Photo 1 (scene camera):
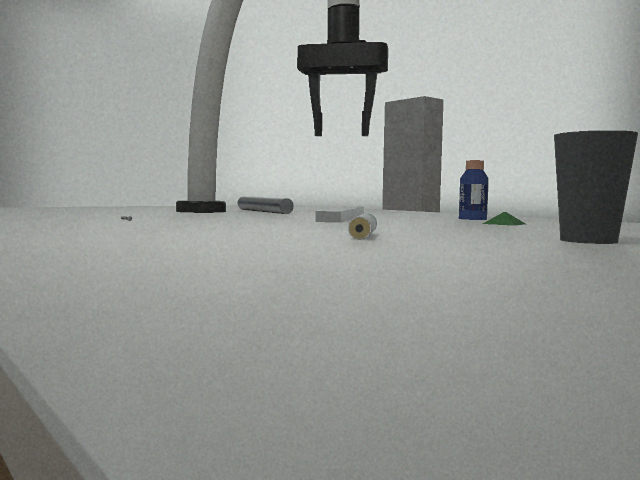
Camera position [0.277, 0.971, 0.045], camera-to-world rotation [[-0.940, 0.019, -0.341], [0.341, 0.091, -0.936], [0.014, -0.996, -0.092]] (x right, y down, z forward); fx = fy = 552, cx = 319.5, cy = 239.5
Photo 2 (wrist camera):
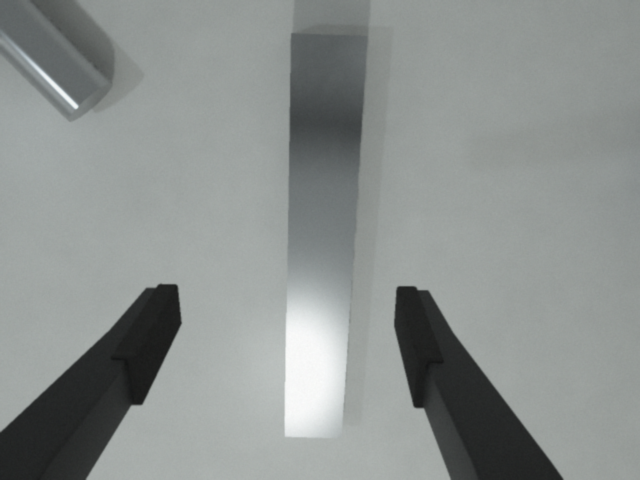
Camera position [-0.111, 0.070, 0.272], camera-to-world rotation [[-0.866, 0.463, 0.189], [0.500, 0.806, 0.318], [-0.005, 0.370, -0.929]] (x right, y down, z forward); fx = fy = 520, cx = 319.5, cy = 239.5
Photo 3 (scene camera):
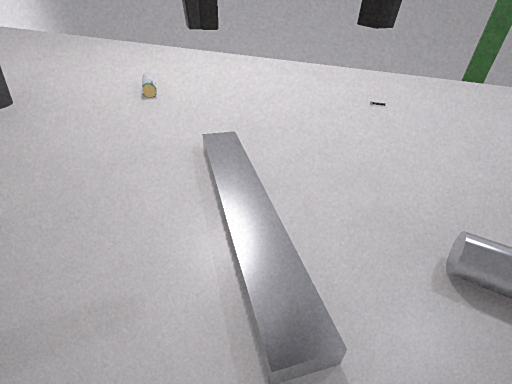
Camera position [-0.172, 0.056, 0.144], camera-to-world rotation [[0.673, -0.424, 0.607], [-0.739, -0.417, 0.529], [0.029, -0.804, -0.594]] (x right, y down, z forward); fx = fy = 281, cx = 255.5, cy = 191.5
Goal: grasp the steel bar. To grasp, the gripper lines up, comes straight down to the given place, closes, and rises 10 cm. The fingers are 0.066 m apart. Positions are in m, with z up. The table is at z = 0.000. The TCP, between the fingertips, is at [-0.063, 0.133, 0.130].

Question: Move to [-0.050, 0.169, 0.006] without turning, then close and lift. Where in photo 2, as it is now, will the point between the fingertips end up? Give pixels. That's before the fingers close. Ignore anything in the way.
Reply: [315, 256]

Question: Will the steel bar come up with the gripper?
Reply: Yes
